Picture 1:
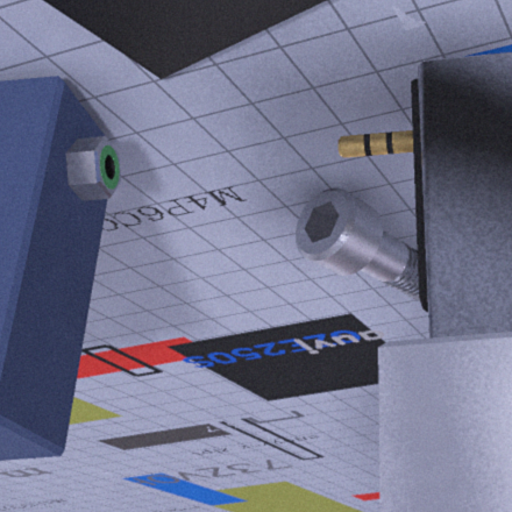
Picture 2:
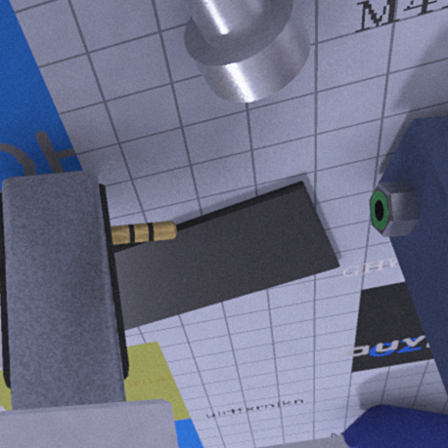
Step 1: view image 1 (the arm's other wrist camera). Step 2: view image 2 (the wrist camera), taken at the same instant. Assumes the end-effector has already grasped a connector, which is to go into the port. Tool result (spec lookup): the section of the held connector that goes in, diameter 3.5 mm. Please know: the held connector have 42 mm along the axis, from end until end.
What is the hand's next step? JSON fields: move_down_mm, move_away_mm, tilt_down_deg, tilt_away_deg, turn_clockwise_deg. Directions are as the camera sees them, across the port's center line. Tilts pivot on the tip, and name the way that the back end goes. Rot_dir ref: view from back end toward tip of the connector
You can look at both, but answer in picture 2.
{"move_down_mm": -0.1, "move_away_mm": -0.1, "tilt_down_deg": 0, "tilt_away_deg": 0, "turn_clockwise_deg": 0}
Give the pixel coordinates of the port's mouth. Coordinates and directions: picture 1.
(109, 167)
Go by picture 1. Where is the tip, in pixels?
(339, 147)
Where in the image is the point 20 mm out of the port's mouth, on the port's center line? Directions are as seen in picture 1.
(232, 156)
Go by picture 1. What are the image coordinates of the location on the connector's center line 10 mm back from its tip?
(401, 142)
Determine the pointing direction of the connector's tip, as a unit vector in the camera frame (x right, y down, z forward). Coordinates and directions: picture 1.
[-1.00, 0.08, 0.05]
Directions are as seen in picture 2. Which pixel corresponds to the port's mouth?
(379, 210)
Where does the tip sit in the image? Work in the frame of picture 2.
(175, 229)
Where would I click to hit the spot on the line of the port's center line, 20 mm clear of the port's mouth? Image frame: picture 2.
(269, 220)
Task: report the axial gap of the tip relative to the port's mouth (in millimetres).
37.3 mm
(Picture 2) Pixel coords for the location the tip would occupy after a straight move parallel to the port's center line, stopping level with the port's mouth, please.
(379, 211)
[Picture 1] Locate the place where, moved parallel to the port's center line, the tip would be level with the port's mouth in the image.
(109, 166)
